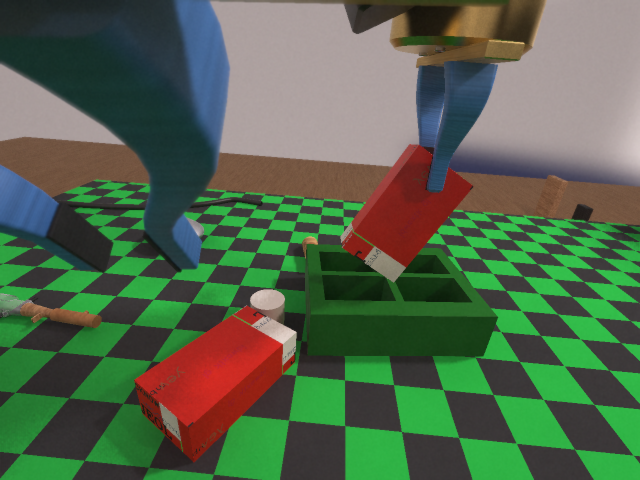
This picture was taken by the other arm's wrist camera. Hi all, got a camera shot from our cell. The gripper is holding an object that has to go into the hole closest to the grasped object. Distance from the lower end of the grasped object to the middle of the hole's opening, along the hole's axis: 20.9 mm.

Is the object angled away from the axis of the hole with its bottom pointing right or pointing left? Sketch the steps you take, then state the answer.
Bottom at (366, 258)
50 mm back along its center line: (414, 196)
If it were straight, that would be at (376, 185)
The difference has a component of 40.7 px right
At about 1.68 px/mm, that's 40.7 / 1.68 = 24.2 mm
Its back end leans asin(24.2 / 50) = 29° that way, so its bottom points left
So: left
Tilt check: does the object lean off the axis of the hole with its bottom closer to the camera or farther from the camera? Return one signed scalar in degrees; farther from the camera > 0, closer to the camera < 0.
-14
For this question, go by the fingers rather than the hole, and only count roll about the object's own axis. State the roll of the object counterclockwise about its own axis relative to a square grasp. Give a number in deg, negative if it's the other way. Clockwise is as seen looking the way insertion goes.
-4
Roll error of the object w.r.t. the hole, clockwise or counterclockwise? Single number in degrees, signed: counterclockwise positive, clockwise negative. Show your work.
Across its bottom, its midline runs from (341, 241) to (390, 275)
Matched to the hole, that would run from (341, 243) to (389, 273)
So it's rolled about 8° clockwise
So: -8
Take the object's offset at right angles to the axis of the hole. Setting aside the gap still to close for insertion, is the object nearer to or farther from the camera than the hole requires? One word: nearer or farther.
farther
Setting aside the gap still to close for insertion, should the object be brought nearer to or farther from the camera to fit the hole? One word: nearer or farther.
nearer
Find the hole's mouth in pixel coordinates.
(357, 287)
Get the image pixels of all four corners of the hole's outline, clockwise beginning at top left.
(321, 274), (385, 276), (396, 301), (325, 299)
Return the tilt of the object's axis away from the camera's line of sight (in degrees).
78
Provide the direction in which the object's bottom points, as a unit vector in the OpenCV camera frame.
[-0.57, 0.78, 0.25]
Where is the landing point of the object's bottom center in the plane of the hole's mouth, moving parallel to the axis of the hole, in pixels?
(362, 285)
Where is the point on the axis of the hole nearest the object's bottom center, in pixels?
(360, 260)
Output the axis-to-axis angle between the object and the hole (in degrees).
32
